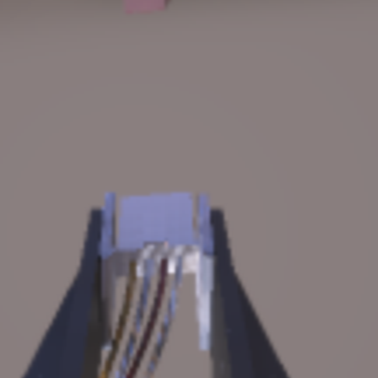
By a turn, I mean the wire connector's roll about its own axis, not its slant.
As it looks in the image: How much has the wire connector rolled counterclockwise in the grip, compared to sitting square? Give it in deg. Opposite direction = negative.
+5.9
